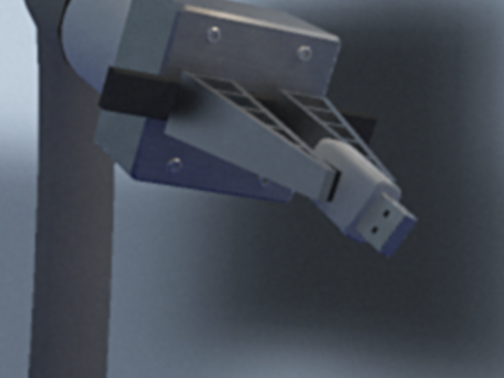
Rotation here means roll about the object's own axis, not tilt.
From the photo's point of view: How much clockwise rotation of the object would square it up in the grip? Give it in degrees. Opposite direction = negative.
-16
